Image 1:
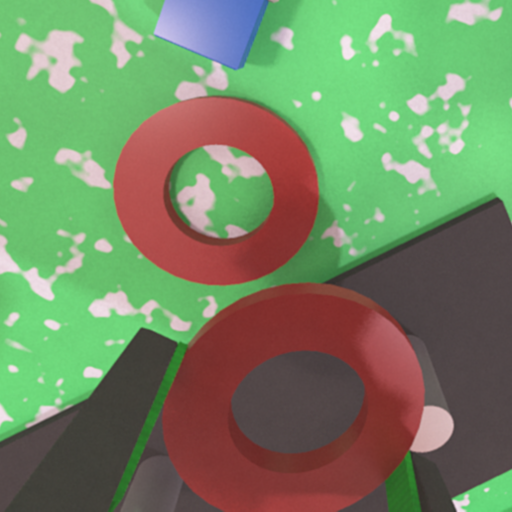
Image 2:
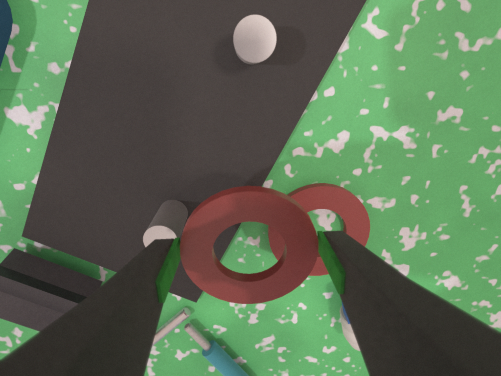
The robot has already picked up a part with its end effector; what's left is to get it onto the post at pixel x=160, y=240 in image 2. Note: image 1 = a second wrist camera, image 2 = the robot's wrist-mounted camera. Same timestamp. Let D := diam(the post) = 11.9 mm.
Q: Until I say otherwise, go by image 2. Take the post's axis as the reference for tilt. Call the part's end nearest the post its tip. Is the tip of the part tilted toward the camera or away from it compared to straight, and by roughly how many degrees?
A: Toward the camera, 4°
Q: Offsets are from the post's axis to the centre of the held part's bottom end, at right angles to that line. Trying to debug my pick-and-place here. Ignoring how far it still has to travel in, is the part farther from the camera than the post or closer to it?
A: Closer
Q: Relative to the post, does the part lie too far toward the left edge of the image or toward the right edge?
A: It lies too far toward the right edge.
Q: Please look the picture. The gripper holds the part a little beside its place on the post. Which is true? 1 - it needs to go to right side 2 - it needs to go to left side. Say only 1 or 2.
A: 2
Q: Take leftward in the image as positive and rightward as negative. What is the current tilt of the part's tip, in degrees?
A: 2°
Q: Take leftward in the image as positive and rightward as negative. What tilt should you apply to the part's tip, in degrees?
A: -2°
